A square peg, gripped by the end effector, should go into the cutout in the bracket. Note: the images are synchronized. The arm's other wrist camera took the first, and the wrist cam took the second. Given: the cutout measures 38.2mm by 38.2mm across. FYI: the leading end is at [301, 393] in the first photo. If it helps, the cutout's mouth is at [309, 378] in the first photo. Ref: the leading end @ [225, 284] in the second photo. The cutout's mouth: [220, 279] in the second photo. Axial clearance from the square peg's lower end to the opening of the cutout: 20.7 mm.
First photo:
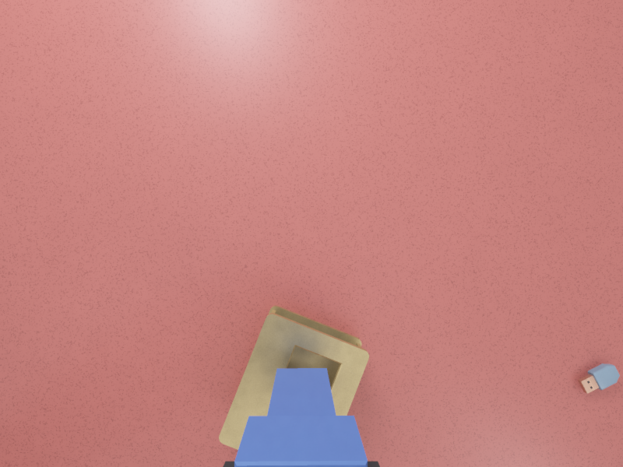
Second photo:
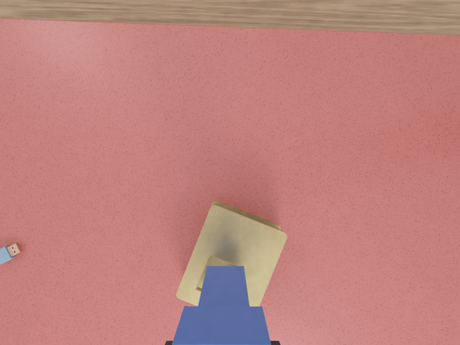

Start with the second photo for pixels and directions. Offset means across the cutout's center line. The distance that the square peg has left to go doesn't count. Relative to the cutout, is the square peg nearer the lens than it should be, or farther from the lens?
Nearer
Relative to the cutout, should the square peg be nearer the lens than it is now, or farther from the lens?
Farther
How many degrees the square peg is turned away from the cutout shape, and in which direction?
22° counterclockwise
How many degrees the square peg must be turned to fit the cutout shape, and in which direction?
22° clockwise
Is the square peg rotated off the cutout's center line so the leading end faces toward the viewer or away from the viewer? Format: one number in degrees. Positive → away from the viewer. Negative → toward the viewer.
0
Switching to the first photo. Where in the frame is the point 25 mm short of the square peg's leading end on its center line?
[301, 408]
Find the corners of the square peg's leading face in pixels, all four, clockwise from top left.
[277, 368], [326, 368], [326, 418], [276, 418]
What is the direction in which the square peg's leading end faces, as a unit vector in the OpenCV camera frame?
[-0.01, 0.03, 1.00]
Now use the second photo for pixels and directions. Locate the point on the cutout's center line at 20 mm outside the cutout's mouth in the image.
[219, 287]
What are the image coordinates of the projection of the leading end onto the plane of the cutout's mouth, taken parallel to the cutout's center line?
[225, 275]
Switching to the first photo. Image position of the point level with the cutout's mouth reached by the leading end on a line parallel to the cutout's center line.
[302, 383]
